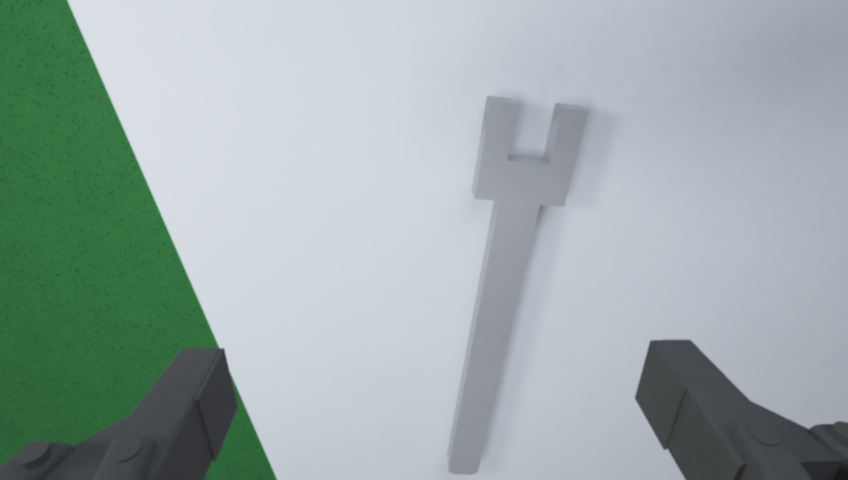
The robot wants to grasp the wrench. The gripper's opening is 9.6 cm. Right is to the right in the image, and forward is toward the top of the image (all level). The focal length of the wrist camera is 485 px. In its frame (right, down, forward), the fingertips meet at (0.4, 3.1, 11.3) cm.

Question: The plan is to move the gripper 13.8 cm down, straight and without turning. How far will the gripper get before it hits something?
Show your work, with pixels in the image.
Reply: Path of the gripper's tip: (439, 374) to (422, 175)
Height above the table: 16.9 cm to 3.1 cm
Nothing is in the way.
Answer: All the way

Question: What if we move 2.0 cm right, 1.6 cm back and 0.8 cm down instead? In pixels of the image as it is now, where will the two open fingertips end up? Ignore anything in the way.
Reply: (328, 400) and (689, 392)

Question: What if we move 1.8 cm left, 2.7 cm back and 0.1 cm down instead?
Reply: (182, 455) and (552, 445)

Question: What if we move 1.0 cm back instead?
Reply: (238, 409) and (633, 400)

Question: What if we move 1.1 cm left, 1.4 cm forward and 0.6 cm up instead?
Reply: (157, 349) and (618, 341)
